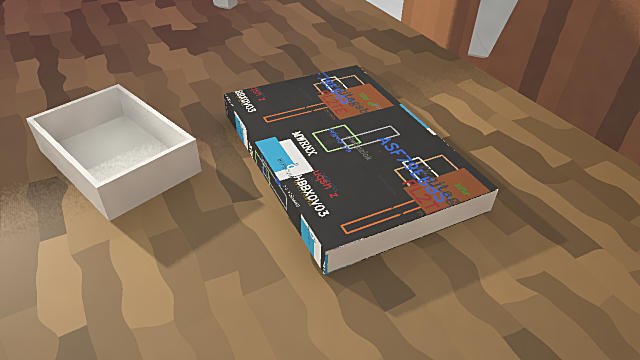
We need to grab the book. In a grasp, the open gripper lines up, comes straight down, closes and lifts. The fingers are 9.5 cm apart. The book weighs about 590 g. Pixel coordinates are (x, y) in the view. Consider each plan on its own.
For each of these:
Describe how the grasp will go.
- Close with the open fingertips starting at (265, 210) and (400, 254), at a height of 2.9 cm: The fingers miss it, and close on air.
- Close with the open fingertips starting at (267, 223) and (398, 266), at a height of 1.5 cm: It slips out as the fingers close.
